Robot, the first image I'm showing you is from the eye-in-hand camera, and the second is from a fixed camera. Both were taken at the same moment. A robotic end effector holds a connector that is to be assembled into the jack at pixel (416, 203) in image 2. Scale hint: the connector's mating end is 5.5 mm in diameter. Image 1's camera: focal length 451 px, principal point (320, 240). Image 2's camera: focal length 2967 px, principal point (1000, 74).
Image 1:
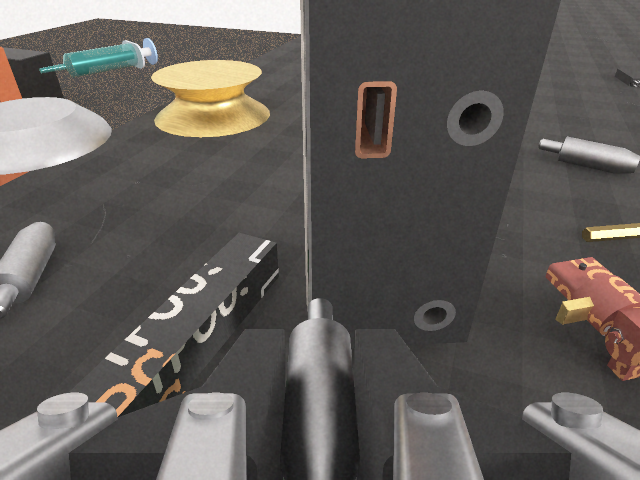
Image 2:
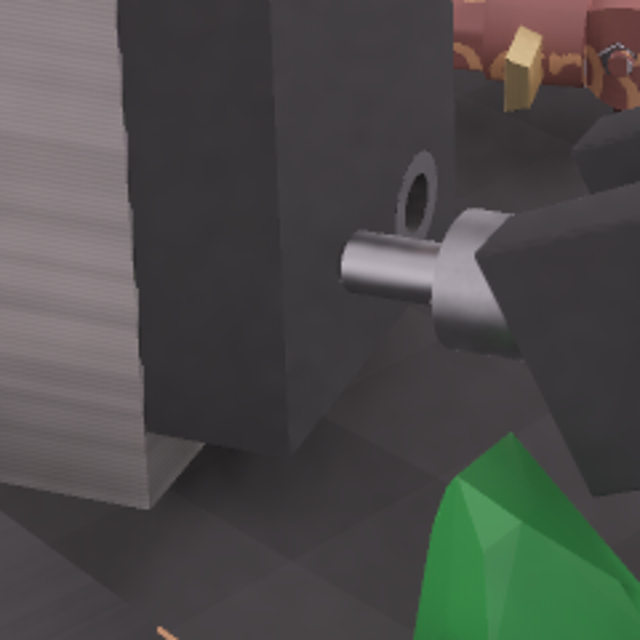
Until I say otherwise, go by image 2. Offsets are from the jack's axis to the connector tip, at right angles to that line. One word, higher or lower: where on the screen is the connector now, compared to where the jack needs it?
lower
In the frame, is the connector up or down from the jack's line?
It's down from the line in the frame.
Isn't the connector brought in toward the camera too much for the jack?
Yes
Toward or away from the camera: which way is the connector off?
Toward the camera
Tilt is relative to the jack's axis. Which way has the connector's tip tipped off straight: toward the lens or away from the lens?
Away from the lens, by 5°.
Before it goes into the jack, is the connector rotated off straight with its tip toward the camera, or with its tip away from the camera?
It's rotated with its tip away from the camera.
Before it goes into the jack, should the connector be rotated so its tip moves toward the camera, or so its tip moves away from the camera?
It should be rotated so its tip moves toward the camera.
